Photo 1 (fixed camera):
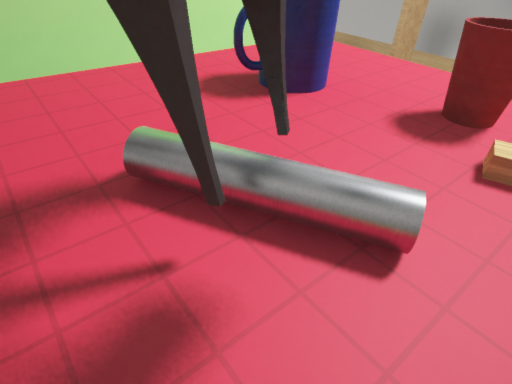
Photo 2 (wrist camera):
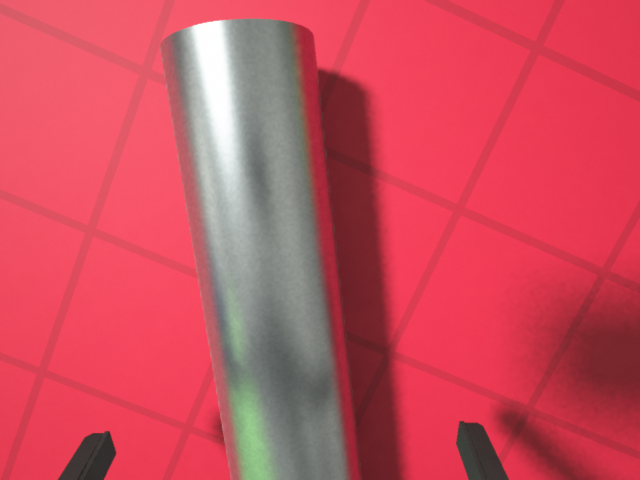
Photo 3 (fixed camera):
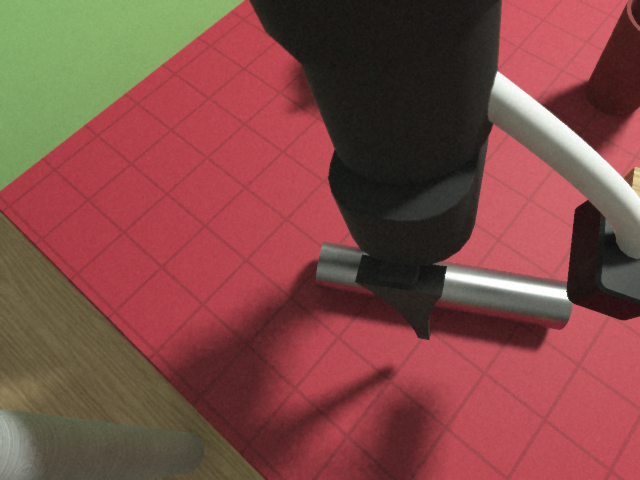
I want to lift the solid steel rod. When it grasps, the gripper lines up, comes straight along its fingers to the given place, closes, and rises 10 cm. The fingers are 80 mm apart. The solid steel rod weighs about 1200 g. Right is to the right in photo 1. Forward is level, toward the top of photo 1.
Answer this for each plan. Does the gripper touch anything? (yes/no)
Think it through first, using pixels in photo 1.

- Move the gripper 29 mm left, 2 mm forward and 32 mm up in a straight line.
Path of the gripper's tip: (256, 163) to (203, 106)
Height above the table: 30 mm to 62 mm
Nothing is in the way.
Answer: no
